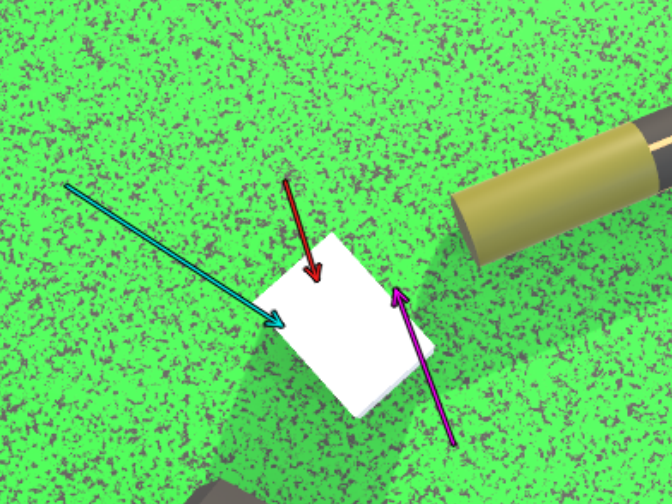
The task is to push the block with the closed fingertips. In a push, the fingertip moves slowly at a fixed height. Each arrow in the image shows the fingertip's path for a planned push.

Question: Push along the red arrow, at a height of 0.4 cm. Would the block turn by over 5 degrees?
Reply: No.
